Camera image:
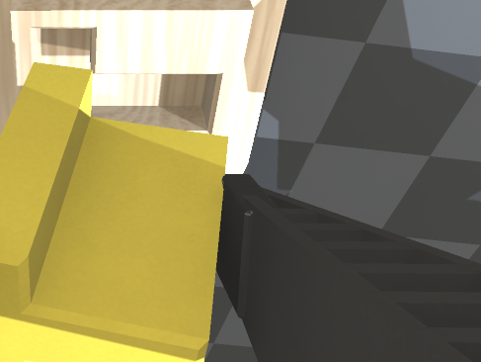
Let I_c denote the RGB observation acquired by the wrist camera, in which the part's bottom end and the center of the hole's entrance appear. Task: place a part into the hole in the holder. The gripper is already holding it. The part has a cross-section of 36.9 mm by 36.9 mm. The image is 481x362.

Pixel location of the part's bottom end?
(128, 147)
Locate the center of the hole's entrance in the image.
(124, 105)
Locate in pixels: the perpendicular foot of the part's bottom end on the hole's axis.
(128, 147)
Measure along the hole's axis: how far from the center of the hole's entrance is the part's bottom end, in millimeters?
13 mm
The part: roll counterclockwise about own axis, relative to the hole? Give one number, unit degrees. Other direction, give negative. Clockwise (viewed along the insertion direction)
0
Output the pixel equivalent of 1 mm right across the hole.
4.8
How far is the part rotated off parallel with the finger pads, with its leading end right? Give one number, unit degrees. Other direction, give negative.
+13
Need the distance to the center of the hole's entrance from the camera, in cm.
15.2 cm
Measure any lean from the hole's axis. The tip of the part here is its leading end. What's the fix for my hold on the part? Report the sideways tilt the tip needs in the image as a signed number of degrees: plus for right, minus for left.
-13°
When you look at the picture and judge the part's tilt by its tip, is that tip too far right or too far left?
The tip is too far right.
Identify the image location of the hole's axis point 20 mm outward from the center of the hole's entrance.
(130, 171)
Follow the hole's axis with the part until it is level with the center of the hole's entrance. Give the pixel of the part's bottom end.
(124, 106)
